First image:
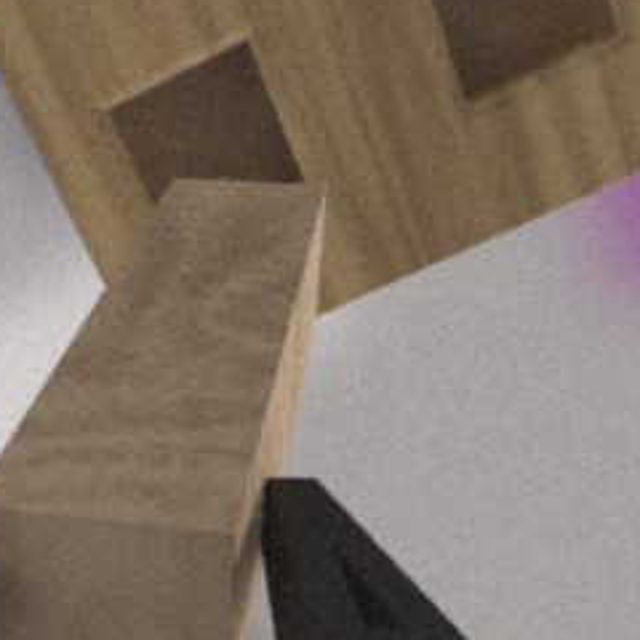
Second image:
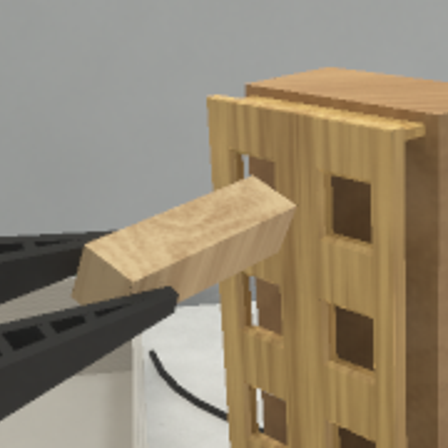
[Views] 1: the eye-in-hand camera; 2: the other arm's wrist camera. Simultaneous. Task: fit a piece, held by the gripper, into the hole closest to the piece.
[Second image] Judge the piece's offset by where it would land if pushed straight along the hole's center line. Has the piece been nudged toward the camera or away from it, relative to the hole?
Toward it
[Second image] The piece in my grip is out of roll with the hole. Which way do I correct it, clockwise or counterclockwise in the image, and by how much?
Counterclockwise, by 26°.
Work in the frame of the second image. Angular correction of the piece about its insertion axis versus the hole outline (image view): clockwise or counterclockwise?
counterclockwise
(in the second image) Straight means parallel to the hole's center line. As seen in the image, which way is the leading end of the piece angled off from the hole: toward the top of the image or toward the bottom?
top
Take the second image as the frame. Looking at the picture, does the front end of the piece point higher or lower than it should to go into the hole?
higher
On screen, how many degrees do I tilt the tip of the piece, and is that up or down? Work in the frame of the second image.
5°, down
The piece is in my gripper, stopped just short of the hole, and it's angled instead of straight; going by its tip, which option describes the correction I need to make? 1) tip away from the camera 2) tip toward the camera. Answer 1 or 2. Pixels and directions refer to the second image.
2
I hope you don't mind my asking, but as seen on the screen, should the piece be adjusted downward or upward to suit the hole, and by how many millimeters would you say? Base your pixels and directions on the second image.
Downward, 5.6 mm
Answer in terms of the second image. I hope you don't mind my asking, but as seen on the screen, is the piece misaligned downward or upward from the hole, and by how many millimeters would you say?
Upward, 5.6 mm
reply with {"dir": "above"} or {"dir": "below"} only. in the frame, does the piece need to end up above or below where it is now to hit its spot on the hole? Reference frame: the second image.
{"dir": "below"}
